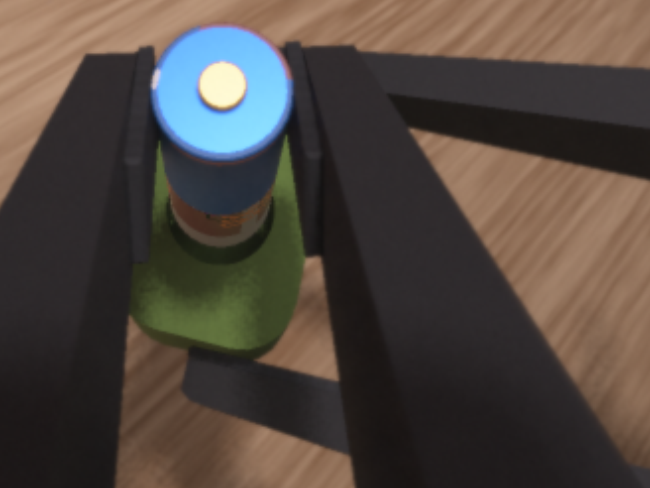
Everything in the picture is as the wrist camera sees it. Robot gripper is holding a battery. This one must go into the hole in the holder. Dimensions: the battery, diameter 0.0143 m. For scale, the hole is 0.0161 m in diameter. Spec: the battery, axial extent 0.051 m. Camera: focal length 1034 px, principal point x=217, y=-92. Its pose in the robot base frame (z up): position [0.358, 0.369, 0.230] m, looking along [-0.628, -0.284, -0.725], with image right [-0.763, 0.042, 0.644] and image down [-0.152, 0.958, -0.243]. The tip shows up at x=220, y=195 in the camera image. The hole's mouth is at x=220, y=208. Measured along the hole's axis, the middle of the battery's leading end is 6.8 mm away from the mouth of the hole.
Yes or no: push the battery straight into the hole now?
Yes. It's lined up and straight, so push it straight in.

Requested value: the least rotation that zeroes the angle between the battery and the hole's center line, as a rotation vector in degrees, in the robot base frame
[0, 0, 0]

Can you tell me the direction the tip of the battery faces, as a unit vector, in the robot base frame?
[-0.63, 0.19, -0.76]
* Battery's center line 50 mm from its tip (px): x=222, y=88
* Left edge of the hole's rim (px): x=166, y=208
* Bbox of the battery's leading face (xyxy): [170, 145, 270, 246]
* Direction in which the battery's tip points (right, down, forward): [0.00, 0.46, 0.89]
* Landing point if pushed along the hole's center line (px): x=220, y=204
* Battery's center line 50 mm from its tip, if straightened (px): x=218, y=88
